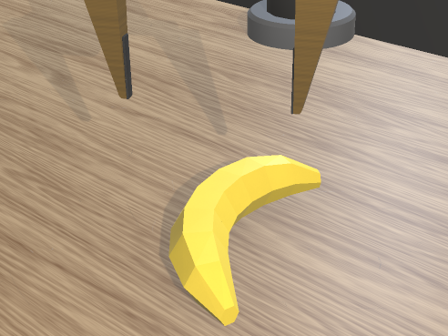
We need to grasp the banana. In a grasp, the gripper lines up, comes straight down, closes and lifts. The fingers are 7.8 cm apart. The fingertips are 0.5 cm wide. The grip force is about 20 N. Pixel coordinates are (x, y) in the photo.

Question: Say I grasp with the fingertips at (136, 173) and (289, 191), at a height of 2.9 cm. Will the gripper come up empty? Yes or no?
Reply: Yes
